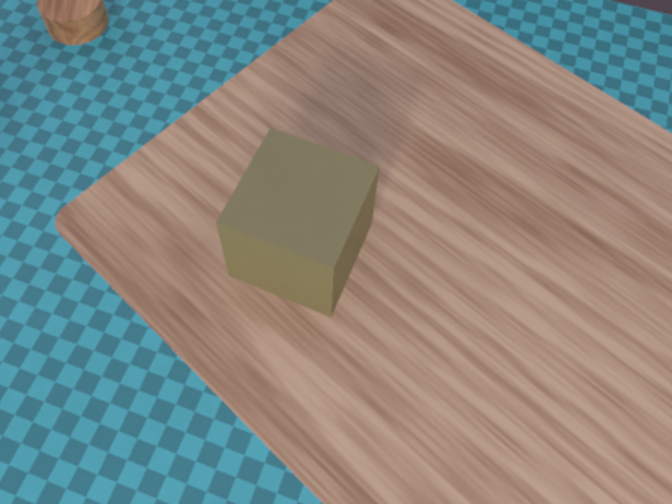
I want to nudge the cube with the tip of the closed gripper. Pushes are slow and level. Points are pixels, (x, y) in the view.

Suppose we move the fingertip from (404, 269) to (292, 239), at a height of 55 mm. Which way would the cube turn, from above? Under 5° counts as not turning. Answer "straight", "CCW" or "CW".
CW

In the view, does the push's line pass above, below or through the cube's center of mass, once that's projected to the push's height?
Below it

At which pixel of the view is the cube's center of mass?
(300, 223)

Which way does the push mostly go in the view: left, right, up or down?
left
